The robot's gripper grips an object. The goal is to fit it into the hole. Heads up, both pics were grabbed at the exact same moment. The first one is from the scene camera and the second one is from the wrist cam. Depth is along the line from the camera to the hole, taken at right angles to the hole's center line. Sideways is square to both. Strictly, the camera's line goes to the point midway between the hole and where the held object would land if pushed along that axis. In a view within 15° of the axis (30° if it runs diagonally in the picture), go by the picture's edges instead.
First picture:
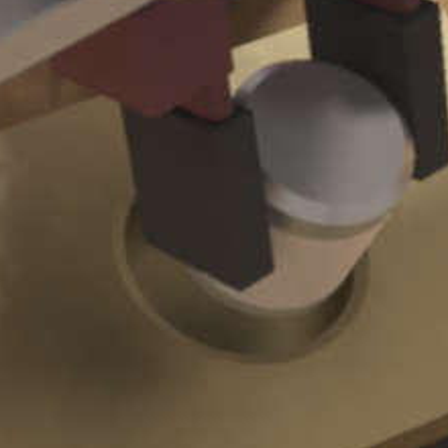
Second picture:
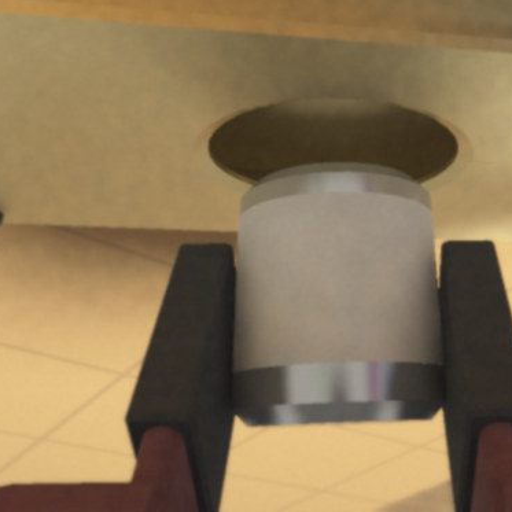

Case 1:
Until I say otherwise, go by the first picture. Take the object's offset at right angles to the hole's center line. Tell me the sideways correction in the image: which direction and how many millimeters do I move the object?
Left, 1.7 mm

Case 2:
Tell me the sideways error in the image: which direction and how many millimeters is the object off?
Right, 1.7 mm

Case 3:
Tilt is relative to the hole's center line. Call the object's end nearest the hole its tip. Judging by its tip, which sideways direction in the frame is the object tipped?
Left

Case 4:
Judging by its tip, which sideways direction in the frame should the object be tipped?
Right

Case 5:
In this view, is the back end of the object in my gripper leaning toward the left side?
No

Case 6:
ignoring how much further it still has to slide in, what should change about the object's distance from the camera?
make it farther

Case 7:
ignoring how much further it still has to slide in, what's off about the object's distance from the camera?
it's too close

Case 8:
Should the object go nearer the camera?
No
